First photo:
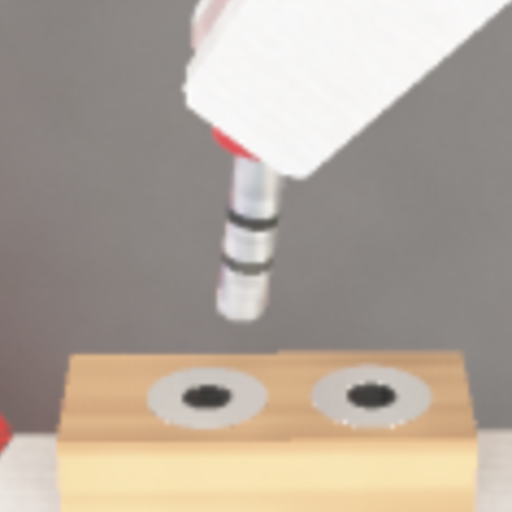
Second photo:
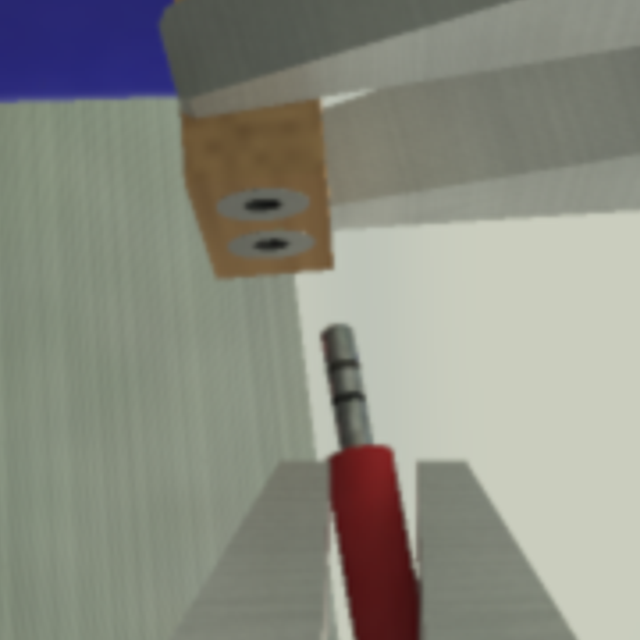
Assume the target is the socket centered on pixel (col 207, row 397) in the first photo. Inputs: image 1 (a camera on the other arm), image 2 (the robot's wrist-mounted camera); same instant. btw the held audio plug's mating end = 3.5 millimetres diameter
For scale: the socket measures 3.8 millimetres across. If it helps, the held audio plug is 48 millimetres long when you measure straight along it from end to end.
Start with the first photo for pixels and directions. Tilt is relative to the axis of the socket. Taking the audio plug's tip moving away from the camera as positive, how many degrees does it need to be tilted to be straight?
-5°

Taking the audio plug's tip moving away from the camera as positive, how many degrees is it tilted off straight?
5°

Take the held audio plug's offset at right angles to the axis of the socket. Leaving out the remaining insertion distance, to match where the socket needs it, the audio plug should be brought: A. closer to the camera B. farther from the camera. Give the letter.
B

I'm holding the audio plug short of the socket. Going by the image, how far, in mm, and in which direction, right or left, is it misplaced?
2.5 mm, right

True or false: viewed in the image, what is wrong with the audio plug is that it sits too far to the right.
True

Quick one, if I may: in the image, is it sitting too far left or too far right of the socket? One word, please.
right

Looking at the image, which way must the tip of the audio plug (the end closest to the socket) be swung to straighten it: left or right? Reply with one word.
right

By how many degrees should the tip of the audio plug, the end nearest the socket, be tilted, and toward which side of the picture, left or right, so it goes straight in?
7° to the right

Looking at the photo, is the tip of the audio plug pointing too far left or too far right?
It's pointing too far left.
